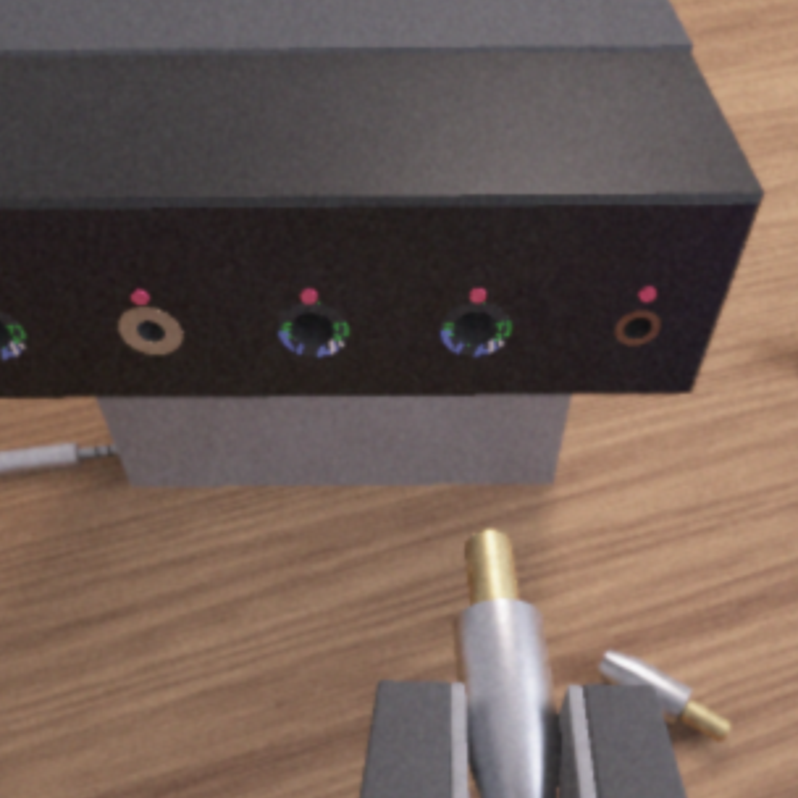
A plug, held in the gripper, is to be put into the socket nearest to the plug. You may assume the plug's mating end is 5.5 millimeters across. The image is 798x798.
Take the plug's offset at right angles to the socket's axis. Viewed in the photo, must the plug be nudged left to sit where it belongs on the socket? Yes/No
No

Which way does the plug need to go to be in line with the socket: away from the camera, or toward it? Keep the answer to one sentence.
It needs to go toward the camera.

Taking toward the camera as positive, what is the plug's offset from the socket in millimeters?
-7.5 mm

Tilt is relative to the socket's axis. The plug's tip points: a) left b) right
a

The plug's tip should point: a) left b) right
b
